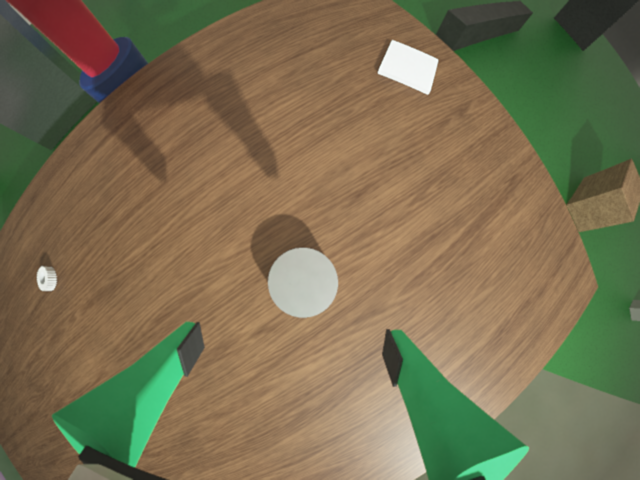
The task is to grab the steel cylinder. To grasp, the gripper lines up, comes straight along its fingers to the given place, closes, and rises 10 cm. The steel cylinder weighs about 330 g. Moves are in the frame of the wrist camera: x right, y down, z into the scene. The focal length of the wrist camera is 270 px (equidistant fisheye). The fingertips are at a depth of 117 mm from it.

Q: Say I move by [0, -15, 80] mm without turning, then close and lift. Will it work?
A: Yes
